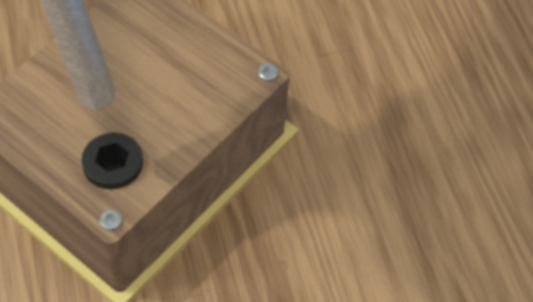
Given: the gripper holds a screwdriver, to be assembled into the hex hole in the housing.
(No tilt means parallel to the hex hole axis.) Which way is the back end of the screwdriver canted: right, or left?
It's canted left.
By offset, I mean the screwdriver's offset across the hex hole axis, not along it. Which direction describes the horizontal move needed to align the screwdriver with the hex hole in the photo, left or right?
Right
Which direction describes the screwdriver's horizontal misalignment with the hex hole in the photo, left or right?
Left
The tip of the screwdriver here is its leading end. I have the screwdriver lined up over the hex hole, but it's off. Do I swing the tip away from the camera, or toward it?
Away from the camera.
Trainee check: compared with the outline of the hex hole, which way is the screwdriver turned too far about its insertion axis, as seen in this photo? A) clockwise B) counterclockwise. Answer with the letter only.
B
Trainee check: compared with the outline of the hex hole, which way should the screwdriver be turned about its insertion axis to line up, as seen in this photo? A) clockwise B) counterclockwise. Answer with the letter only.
A
